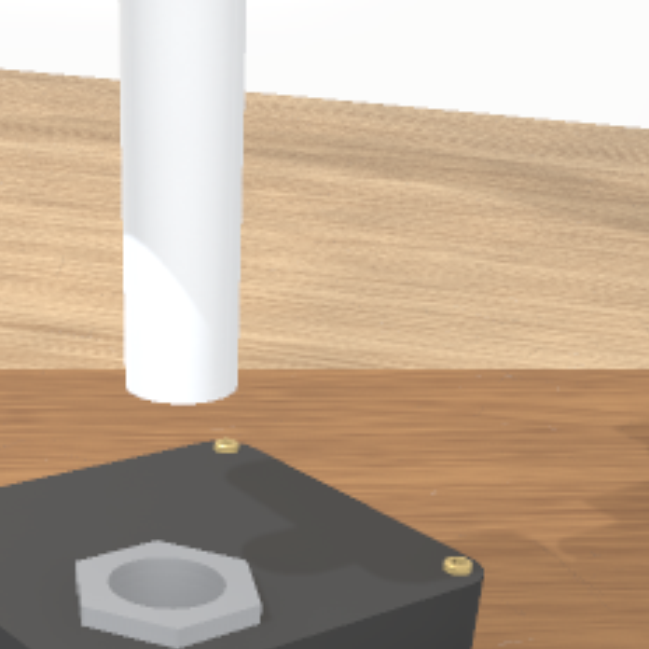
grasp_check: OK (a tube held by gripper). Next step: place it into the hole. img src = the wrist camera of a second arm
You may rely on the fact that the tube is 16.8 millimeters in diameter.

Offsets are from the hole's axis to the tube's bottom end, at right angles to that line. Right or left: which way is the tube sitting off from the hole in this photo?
right

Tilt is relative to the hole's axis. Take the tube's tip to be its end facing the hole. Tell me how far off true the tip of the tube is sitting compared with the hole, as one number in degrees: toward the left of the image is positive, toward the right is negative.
-2°

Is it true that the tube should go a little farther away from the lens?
No

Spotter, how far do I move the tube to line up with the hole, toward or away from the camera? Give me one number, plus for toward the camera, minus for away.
+6.5 mm

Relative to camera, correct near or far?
Near
